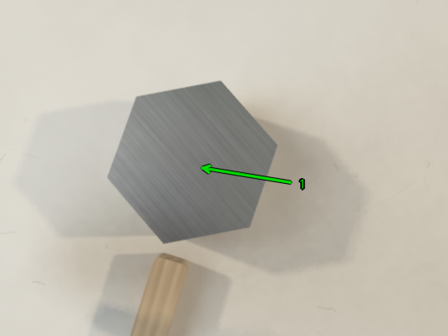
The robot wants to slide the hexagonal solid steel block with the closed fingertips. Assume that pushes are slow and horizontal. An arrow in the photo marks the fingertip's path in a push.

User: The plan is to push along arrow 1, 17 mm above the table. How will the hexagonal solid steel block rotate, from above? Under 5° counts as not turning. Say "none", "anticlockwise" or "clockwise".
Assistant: none
